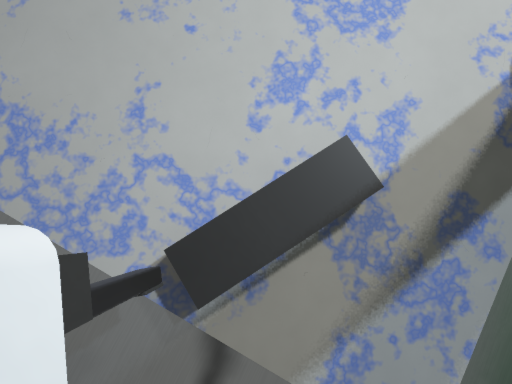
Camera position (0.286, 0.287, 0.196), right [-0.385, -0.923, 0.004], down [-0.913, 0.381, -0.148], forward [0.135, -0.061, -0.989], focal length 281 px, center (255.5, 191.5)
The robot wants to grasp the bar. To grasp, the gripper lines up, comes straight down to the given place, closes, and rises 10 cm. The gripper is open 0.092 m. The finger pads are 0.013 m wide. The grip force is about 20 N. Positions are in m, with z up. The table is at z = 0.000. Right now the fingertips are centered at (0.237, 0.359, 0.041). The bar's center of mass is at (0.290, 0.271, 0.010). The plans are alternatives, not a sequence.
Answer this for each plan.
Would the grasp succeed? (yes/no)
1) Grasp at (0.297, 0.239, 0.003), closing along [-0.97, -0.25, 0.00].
yes
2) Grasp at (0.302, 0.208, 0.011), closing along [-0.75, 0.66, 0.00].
no
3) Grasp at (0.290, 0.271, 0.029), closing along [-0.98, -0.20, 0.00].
no
